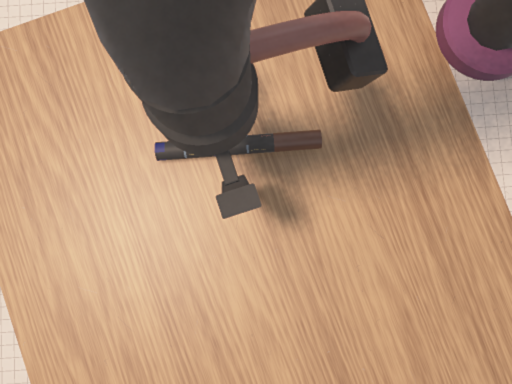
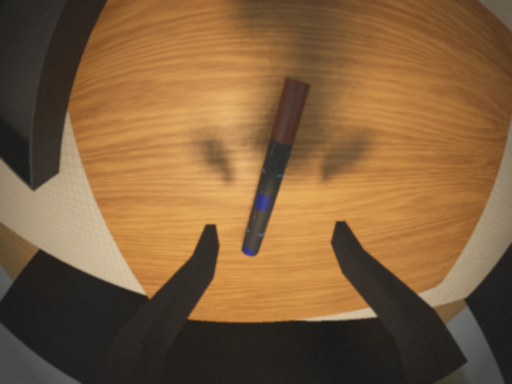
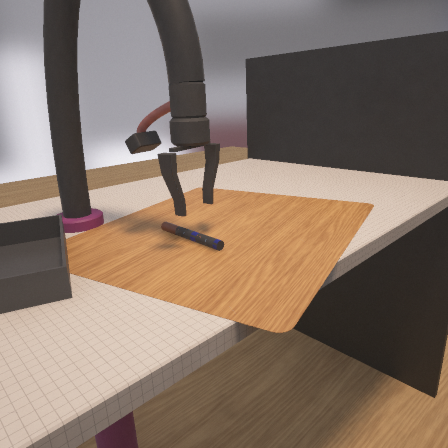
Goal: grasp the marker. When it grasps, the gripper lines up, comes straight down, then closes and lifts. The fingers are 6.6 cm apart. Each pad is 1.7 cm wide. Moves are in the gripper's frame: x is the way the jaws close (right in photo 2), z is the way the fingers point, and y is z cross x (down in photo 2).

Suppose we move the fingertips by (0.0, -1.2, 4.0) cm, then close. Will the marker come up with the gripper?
No.
